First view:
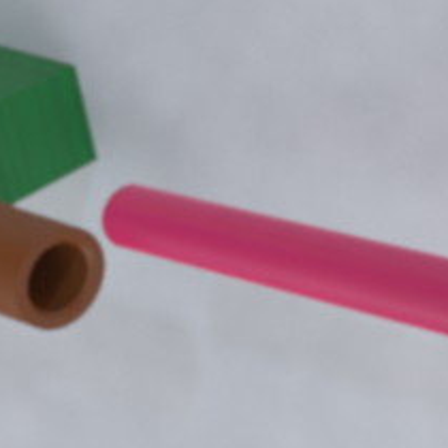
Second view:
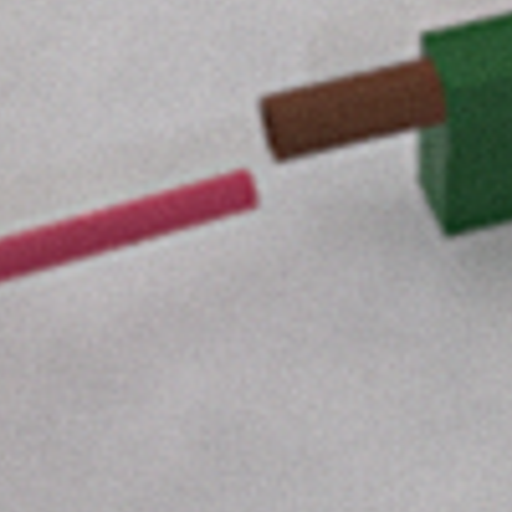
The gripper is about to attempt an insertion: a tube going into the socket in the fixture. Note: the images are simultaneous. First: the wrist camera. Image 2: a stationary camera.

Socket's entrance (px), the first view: (61, 278)
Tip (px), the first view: (130, 216)
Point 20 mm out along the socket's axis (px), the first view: (165, 314)
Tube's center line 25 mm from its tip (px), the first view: (249, 246)
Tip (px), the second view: (250, 188)
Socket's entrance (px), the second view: (269, 130)
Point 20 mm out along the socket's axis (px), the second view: (182, 150)
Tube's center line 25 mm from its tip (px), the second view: (146, 218)
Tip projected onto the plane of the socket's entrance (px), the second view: (280, 181)
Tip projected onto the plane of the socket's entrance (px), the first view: (94, 204)
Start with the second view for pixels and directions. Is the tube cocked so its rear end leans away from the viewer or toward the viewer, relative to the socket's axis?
Toward
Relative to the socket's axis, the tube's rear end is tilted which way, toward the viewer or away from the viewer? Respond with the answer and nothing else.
Toward
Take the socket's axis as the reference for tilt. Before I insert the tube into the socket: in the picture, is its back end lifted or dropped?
Dropped
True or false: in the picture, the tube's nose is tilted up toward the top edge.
True
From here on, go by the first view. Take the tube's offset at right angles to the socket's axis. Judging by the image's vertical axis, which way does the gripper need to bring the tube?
Down
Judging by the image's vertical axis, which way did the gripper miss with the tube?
Up
